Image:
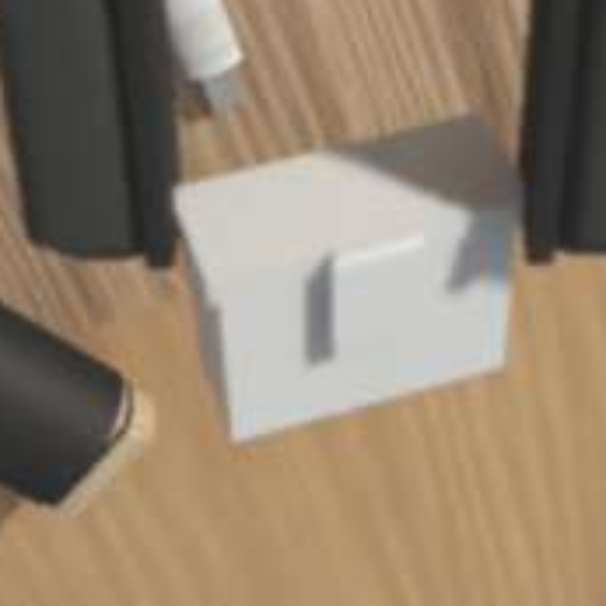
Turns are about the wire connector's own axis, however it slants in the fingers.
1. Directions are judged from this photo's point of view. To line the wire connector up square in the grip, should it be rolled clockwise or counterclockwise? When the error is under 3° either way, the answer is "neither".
clockwise

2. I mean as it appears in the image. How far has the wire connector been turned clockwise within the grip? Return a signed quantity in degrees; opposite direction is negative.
-19

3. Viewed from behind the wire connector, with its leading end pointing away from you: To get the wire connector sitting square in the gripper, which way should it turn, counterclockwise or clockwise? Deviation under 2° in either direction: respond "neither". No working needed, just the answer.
clockwise

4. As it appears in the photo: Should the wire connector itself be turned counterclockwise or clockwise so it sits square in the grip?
clockwise
